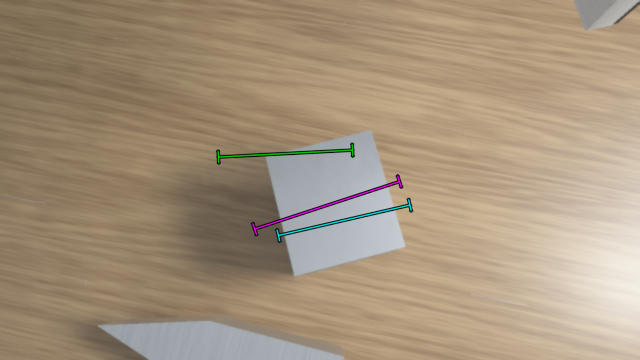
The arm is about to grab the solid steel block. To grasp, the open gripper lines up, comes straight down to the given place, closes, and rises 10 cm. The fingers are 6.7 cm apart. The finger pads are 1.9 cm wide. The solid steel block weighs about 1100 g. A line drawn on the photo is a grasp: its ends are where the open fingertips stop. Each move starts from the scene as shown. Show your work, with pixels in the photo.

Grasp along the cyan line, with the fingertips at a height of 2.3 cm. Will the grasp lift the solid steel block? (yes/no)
Open fingertips: (278, 235) and (409, 205)
Way in: clear.
The fingers overlap it by 3.0 cm from their tips.
Width at the pads: 4.8 cm
Once gripped, the pads press on it head-on.
Weight: about 1100 g
Center of mass: (332, 209), 0.6 cm horizontally from the middle of where it's gripped
The pads can hold that.
Answer: yes

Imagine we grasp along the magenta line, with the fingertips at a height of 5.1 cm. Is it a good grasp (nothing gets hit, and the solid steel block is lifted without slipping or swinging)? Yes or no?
Open fingertips: (254, 229) and (399, 181)
Way in: clear.
The fingers overlap it by 0.3 cm from their tips.
Width at the pads: 4.8 cm
Once gripped, the pads press on it head-on.
Weight: about 1100 g
Center of mass: (332, 209), 0.1 cm horizontally from the middle of where it's gripped
The pads can hold that.
Answer: Yes
